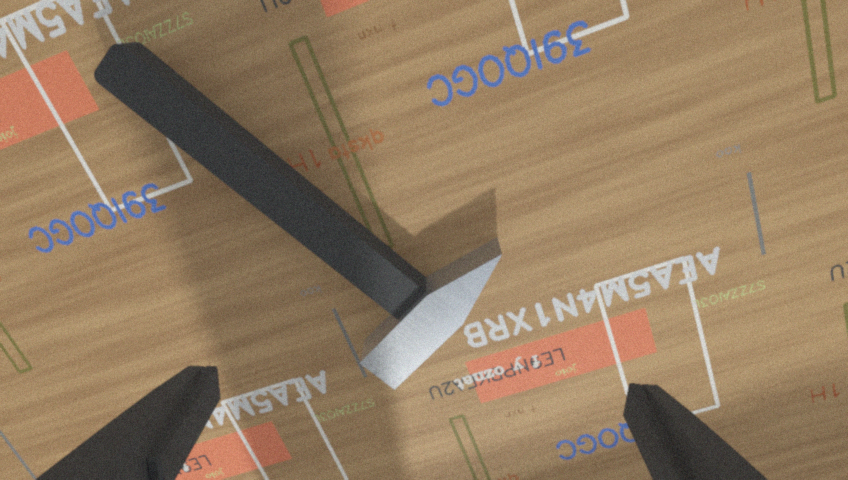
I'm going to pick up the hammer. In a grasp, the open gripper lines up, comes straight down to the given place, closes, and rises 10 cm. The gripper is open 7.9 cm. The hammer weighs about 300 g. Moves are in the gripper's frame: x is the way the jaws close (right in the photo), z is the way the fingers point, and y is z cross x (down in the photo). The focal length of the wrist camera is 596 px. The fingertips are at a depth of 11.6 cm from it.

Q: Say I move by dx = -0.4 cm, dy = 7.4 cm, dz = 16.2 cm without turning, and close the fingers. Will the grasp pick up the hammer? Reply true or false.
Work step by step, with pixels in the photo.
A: Open fingertips: (337, 319) and (497, 325)
Their height above the table: 1.1 cm
Way in: clear.
The fingers overlap it by 1.2 cm from their tips.
Width at the pads: 3.6 cm
Once gripped, the pads press on it about 25° from head-on.
Weight: about 300 g
Center of mass: (408, 304), 1.1 cm horizontally from the middle of where it's gripped
The pads can hold that.
Answer: true

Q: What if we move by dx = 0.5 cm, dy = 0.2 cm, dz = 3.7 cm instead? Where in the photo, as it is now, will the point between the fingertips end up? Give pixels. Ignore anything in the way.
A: (445, 308)

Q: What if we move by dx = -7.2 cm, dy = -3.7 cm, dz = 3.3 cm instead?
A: (110, 151)

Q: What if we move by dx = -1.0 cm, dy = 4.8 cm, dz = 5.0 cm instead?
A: (386, 424)

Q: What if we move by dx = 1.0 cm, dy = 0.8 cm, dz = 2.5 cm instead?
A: (464, 357)
